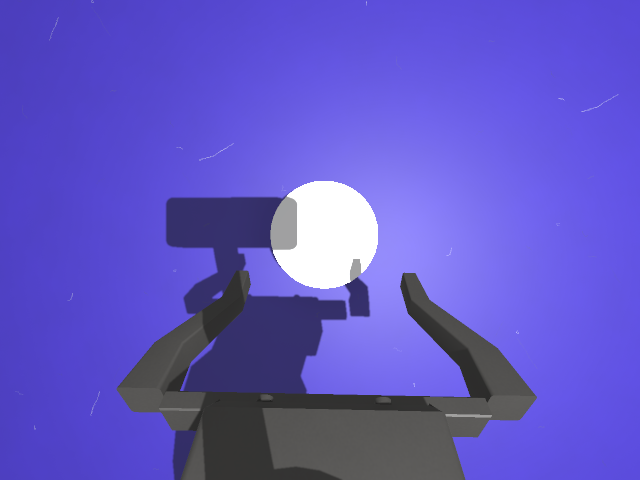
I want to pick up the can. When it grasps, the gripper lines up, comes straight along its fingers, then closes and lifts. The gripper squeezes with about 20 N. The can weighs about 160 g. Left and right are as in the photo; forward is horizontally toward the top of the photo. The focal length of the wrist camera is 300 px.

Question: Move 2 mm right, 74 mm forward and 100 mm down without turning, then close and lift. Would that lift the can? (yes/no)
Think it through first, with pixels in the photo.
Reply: Open fingertips: (282, 174) and (372, 175)
Their height above the table: 23 mm
Way in: clear.
The fingers overlap it by 18 mm from their tips.
They meet a corner or a slope.
That's too steep for friction to hold.
Answer: no

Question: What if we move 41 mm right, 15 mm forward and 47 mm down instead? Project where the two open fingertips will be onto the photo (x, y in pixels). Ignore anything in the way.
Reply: (331, 246) and (447, 248)

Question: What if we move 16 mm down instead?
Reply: (256, 274) and (394, 276)

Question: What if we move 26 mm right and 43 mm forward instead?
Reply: (301, 191) and (454, 192)

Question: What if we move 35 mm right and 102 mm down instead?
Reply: (322, 264) and (413, 265)
